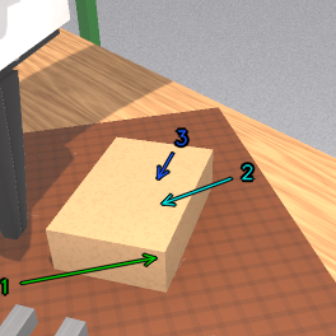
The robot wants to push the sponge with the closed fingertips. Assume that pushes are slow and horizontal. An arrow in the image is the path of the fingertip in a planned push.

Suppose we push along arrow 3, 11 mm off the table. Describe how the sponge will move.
It slides along with almost no turn.
